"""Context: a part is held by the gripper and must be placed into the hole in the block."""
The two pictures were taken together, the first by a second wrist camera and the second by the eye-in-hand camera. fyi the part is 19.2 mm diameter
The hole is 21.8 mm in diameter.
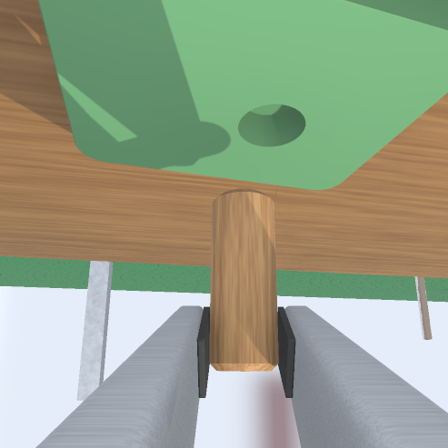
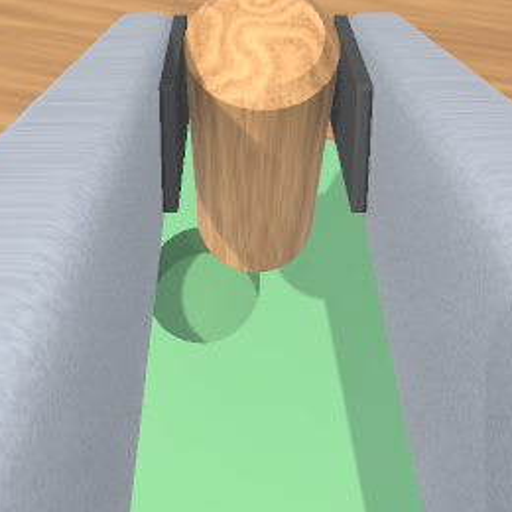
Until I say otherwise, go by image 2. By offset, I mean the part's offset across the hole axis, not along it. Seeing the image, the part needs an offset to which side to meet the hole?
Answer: The left

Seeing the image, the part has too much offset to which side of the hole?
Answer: The right
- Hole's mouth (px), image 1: [271, 127]
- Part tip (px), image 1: [242, 199]
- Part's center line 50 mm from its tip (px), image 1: [244, 366]
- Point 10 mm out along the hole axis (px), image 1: [272, 154]
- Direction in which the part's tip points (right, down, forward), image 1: [0.00, -0.97, 0.24]
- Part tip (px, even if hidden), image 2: [255, 219]
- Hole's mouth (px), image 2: [203, 281]
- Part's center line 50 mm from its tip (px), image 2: [262, 38]
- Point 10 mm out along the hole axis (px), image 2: [201, 260]
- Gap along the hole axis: 25 mm
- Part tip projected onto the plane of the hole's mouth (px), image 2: [252, 277]
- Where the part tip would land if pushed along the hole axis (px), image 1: [242, 128]

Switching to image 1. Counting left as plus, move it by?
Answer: -10 mm

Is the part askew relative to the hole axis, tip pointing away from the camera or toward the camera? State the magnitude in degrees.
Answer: 0 degrees
